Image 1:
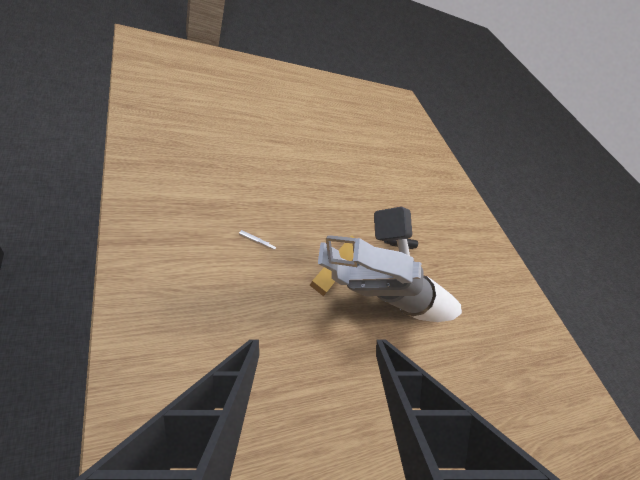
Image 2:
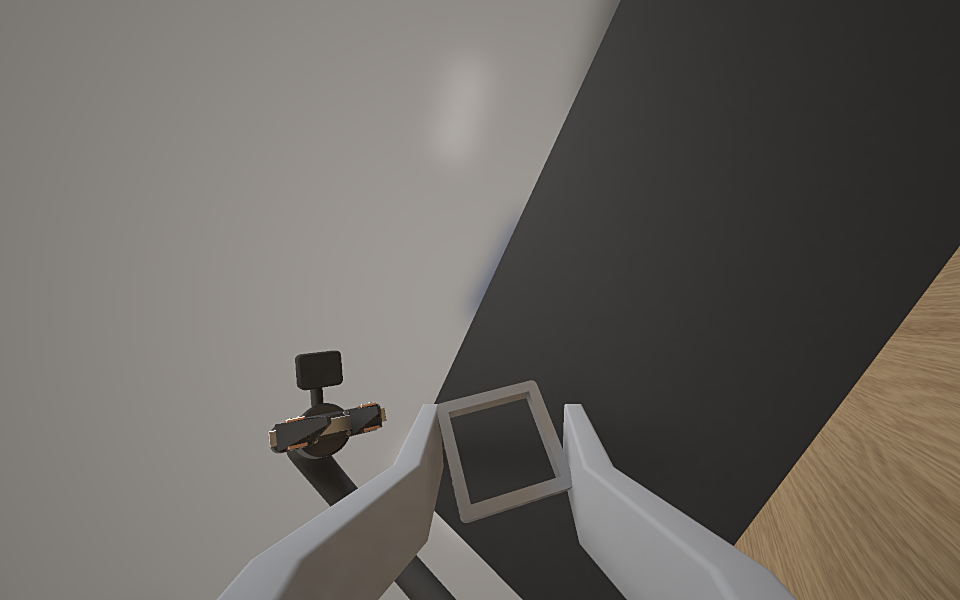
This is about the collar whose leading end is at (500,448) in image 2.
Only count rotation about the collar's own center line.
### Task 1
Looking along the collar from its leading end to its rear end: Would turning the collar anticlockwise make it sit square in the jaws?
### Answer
Yes

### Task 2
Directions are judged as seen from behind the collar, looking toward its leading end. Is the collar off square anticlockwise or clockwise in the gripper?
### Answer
Anticlockwise

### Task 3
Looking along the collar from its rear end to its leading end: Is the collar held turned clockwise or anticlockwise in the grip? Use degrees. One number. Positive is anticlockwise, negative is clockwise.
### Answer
+17
